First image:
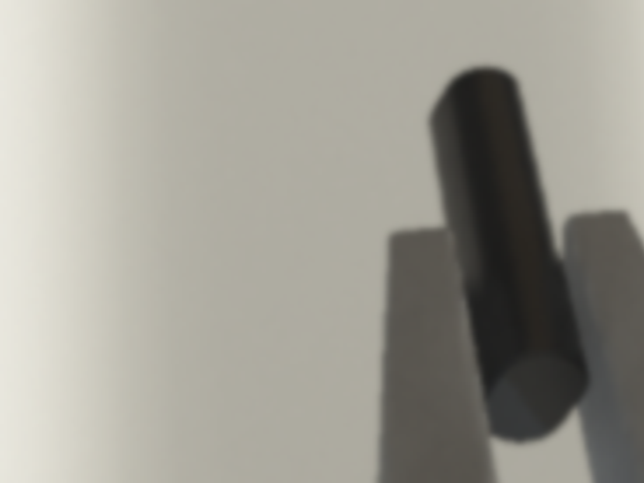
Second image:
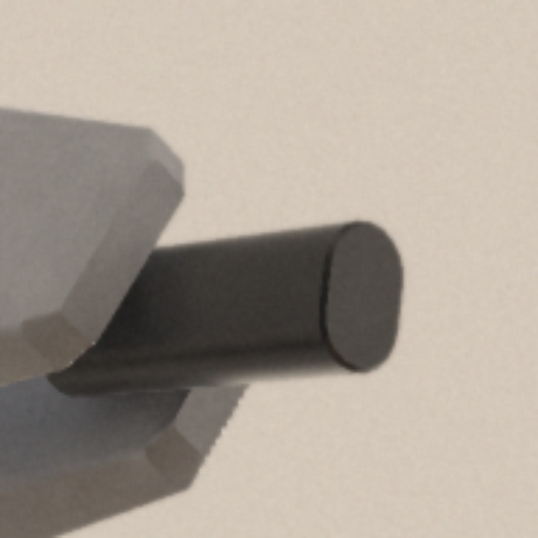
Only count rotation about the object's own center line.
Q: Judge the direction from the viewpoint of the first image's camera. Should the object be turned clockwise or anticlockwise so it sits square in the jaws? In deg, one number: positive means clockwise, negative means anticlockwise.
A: -28
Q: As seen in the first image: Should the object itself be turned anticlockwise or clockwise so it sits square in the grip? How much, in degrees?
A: anticlockwise, 28°
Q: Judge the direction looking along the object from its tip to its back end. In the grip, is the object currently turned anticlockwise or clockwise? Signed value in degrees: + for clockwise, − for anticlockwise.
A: -28
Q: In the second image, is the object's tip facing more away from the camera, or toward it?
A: toward
